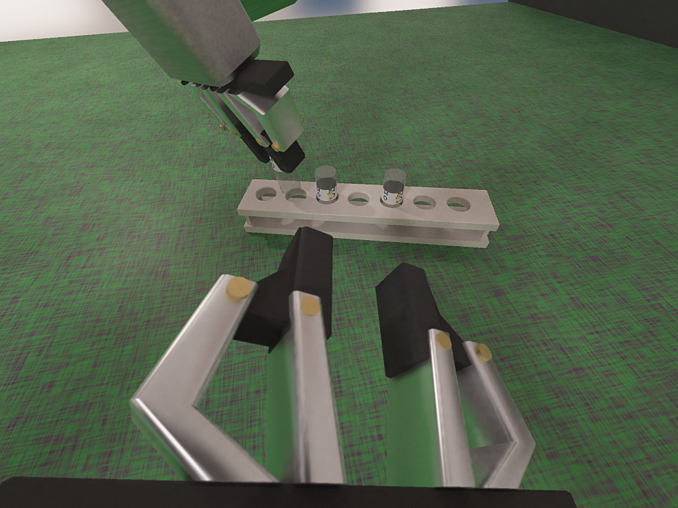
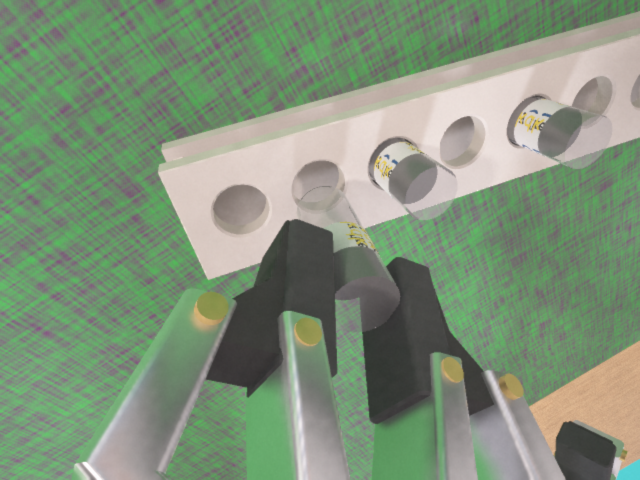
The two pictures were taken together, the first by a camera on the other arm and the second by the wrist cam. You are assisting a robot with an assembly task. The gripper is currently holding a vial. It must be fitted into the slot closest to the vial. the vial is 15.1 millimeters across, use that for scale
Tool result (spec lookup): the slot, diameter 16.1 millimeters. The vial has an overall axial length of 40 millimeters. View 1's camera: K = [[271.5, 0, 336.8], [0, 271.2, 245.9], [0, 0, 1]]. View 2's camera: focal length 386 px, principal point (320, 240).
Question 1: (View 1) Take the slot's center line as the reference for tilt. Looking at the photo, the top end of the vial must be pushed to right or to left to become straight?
right
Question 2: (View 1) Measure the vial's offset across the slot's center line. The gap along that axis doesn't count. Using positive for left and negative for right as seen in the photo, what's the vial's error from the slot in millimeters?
+3 mm
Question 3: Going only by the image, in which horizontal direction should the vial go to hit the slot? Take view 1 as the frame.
Rightward
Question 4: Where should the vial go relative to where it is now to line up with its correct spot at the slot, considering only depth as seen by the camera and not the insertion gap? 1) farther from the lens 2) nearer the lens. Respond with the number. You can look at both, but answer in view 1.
1
